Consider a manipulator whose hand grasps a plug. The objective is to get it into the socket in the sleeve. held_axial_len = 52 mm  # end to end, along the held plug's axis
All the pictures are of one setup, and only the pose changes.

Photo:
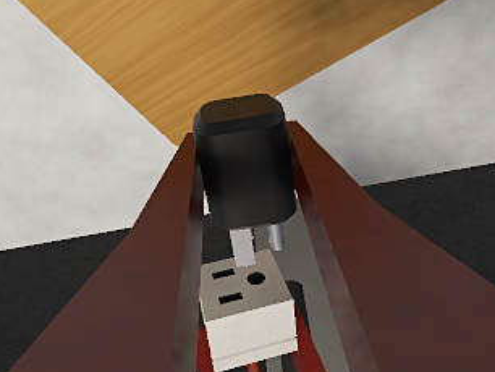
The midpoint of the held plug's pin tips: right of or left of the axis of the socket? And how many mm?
right, 8.1 mm
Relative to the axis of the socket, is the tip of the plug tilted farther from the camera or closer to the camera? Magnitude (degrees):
0°
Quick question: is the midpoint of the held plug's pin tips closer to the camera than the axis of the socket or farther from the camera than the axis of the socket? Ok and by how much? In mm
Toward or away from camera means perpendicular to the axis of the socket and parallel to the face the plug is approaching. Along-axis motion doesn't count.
closer, 8.3 mm
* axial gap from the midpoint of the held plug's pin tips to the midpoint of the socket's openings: 19.5 mm

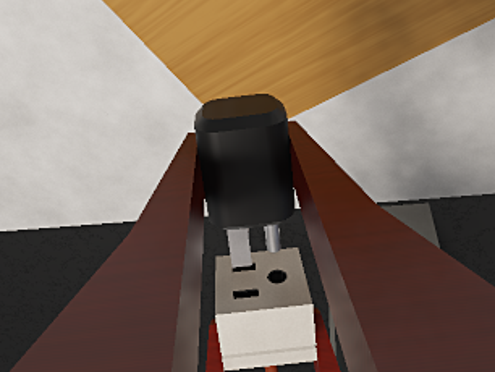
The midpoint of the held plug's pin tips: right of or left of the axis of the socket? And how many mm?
0.0 mm
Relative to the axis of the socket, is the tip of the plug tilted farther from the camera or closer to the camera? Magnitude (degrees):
0°
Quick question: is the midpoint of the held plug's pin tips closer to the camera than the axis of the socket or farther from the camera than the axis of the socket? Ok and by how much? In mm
0.0 mm
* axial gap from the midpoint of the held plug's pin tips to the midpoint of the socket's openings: 10.9 mm

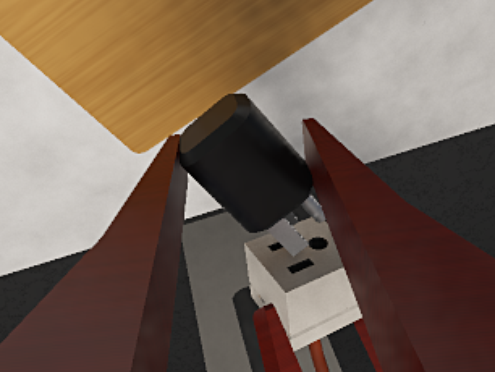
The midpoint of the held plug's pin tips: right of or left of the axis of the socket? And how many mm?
right, 2.2 mm
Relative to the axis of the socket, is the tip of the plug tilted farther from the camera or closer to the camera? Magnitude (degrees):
farther, 9°
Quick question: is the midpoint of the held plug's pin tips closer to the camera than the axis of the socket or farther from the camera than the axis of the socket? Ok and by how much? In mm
farther, 2.1 mm
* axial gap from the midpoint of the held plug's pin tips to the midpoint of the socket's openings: 6.7 mm

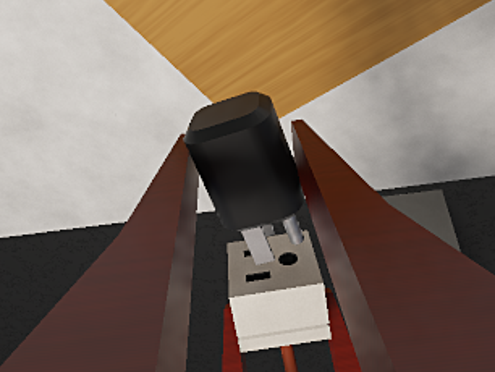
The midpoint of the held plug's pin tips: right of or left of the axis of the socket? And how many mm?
right, 4.1 mm
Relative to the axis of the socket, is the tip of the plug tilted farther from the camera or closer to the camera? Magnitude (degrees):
farther, 1°
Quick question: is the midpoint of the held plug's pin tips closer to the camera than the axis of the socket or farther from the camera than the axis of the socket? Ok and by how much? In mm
closer, 3.8 mm
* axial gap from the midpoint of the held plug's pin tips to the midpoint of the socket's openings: 9.0 mm

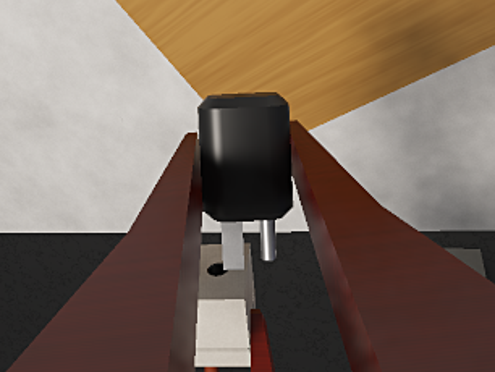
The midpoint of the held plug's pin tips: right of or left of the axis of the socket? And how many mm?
right, 16.1 mm
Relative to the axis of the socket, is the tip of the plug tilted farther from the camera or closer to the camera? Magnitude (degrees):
closer, 10°
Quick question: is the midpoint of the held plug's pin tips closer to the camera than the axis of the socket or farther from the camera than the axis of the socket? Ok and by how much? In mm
closer, 1.2 mm
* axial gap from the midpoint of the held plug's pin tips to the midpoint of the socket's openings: 2.0 mm

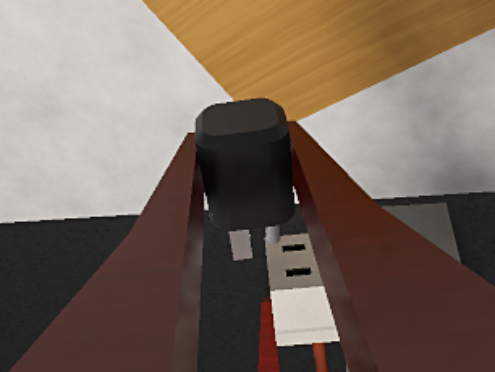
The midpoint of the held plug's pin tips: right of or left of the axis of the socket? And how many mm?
left, 18.0 mm
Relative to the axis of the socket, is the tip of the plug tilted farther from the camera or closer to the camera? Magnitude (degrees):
farther, 11°
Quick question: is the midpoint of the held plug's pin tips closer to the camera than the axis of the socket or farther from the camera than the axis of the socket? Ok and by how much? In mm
farther, 0.2 mm
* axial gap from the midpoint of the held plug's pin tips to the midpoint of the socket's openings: 8.0 mm

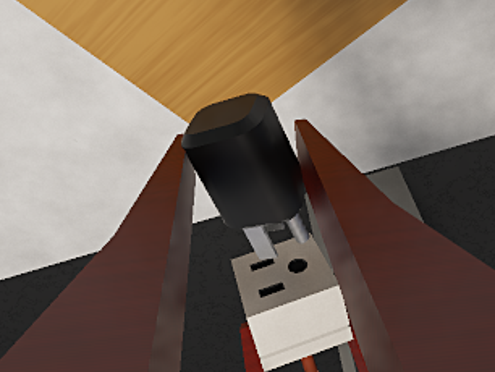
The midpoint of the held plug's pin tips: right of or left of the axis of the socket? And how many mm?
right, 4.6 mm
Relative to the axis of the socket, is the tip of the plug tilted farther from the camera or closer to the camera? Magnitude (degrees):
farther, 1°
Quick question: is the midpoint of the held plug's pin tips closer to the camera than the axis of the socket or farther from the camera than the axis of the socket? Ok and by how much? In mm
farther, 2.7 mm
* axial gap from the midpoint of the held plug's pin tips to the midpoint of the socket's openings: 8.8 mm

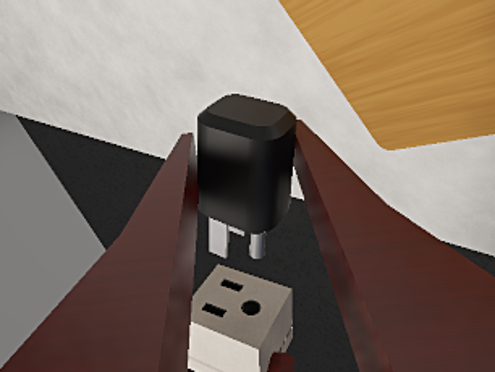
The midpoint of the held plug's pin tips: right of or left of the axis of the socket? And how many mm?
right, 3.0 mm
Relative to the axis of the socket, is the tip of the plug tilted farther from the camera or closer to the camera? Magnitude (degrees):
farther, 2°
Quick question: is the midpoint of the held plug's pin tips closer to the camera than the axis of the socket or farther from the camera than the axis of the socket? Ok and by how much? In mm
farther, 1.7 mm
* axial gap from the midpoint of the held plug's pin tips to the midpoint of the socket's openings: 20.8 mm
